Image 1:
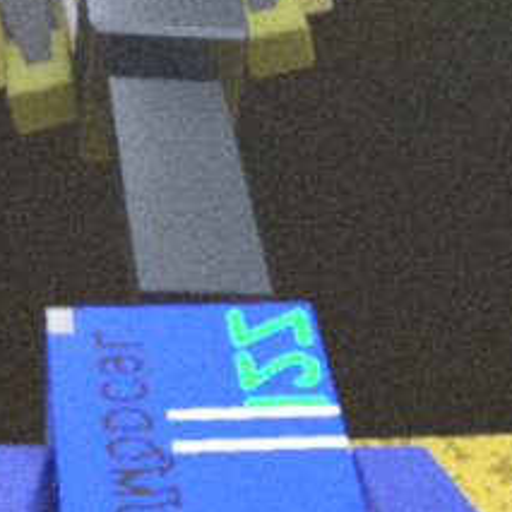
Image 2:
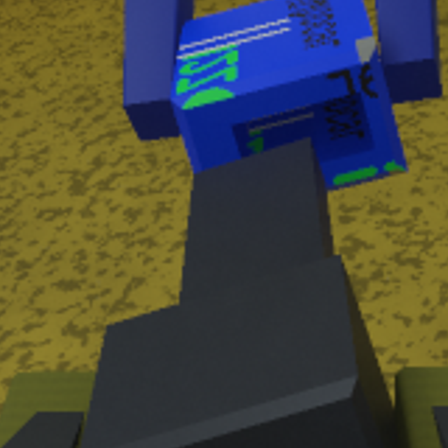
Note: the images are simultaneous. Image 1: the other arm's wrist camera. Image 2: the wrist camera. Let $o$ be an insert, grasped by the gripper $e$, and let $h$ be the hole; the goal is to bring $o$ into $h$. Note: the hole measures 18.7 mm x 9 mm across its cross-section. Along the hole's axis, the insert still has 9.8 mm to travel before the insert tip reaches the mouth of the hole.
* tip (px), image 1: (203, 313)
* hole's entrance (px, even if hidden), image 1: (158, 365)
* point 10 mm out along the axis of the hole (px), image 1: (150, 312)
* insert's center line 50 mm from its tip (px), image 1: (163, 100)
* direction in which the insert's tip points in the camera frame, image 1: [0.12, 0.67, -0.74]
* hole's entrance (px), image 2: (303, 137)
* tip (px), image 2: (259, 177)
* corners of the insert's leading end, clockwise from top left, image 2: (193, 173), (310, 136), (325, 180), (209, 216)
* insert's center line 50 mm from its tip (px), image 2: (261, 384)
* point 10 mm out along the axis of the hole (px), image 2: (306, 165)
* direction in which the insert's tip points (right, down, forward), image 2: [-0.03, -0.33, 0.94]
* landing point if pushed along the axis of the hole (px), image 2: (259, 149)
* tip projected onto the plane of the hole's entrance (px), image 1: (213, 364)
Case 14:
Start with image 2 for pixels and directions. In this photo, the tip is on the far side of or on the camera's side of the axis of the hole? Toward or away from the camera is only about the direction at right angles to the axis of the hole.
far side
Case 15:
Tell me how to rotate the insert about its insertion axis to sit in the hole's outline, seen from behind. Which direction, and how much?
Clockwise, 3 degrees
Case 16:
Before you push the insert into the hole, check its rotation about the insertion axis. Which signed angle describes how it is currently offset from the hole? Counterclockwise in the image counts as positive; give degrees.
+3°
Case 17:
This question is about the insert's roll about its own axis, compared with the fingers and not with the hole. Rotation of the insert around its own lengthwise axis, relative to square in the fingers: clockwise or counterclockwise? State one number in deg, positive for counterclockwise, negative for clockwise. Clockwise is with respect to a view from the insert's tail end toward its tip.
+18
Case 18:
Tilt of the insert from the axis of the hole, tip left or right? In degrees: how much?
0 degrees
